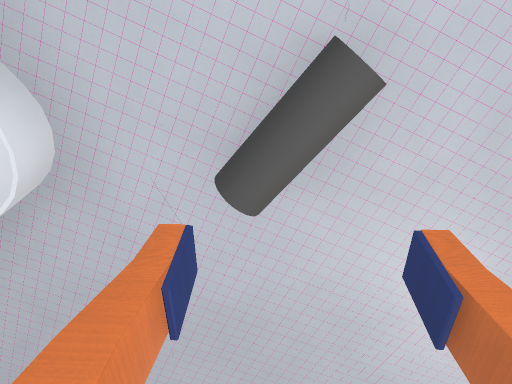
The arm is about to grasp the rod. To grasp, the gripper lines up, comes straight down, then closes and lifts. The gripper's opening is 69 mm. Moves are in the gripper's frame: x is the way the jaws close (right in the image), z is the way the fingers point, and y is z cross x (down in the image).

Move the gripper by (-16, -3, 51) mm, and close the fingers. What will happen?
It slips out of the fingers as they lift.
